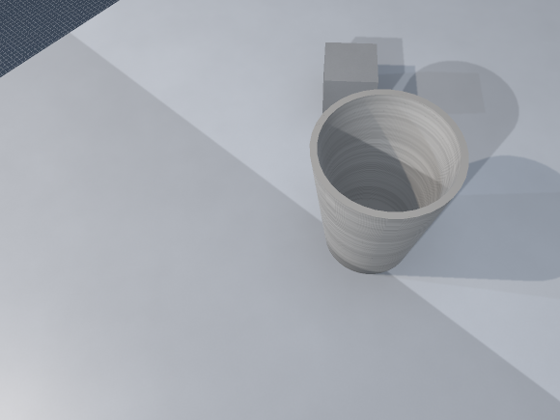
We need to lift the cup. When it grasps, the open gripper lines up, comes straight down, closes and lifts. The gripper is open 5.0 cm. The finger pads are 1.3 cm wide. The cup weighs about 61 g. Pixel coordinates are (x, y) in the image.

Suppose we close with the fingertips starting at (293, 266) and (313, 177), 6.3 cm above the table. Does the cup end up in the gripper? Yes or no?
No
